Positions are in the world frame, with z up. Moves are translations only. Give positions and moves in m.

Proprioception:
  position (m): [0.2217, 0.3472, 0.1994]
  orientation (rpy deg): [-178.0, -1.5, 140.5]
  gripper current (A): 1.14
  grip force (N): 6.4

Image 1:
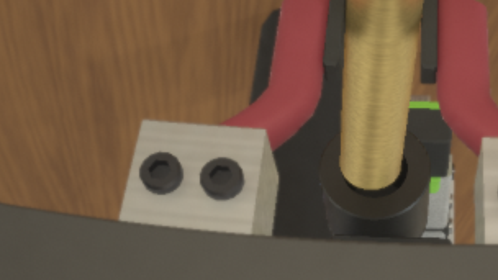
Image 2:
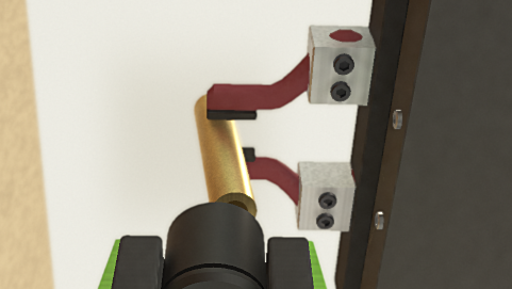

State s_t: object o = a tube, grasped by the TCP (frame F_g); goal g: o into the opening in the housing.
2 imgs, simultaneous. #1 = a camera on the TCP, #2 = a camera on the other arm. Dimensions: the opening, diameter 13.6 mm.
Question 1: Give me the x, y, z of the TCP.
[0.2217, 0.3472, 0.1994]
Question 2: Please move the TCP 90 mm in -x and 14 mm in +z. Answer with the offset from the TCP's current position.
[-0.0900, 0.0000, 0.0140]
